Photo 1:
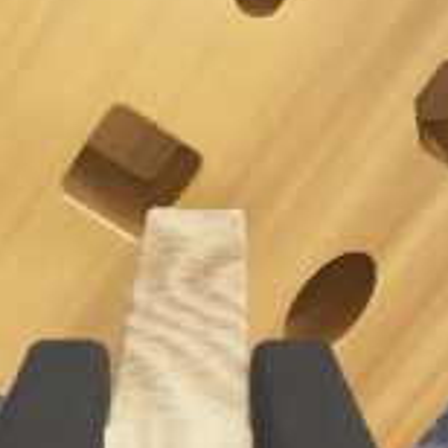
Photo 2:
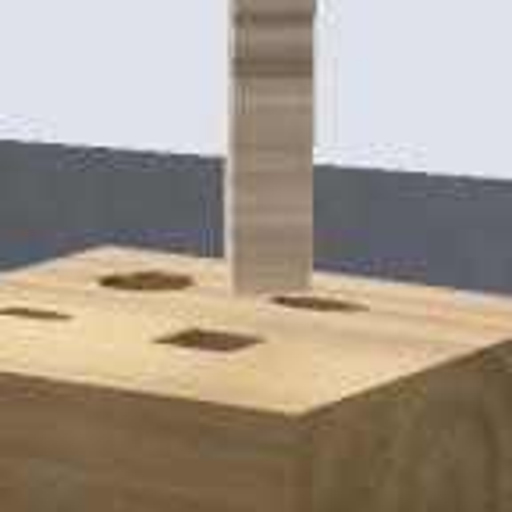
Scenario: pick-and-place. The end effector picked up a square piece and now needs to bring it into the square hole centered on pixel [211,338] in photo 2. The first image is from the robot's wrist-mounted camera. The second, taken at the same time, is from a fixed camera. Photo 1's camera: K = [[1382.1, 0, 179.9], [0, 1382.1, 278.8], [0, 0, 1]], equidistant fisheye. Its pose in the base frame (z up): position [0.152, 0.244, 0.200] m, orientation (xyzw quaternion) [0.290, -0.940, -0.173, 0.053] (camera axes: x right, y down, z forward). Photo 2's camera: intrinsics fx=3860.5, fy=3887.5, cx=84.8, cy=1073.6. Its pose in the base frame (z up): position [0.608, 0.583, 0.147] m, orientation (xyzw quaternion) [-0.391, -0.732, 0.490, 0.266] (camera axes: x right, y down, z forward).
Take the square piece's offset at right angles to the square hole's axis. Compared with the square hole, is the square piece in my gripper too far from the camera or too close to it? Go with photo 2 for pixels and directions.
It's too far from the camera.

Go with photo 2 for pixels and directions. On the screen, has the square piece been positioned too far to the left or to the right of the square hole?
It has been positioned too far to the right.

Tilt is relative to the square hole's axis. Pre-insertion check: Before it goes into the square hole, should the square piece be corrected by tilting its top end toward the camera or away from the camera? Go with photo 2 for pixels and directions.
Its top end should be tilted 2° away from the camera.

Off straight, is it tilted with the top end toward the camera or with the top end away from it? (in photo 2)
Top toward

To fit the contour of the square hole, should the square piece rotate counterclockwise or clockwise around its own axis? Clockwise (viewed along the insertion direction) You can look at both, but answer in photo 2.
clockwise
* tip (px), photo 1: [195, 255]
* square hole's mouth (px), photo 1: [131, 174]
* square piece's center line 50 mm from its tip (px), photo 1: [181, 436]
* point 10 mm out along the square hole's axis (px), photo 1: [128, 198]
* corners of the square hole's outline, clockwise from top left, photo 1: [115, 100], [207, 161], [145, 246], [55, 188]
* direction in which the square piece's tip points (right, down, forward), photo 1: [0.03, -0.34, 0.94]
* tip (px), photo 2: [268, 285]
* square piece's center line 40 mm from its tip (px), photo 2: [271, 5]
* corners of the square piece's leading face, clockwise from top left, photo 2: [225, 276], [306, 275], [312, 294], [229, 295]
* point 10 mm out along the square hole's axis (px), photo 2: [213, 269]
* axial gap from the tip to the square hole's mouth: 6 mm
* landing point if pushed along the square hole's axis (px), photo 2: [267, 327]
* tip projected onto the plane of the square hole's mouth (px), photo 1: [194, 239]

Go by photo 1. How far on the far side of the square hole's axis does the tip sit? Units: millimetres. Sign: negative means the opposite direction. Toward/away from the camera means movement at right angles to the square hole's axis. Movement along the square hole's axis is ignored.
8

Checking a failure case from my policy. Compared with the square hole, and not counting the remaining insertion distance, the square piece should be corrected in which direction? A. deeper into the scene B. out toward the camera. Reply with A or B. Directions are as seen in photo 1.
B
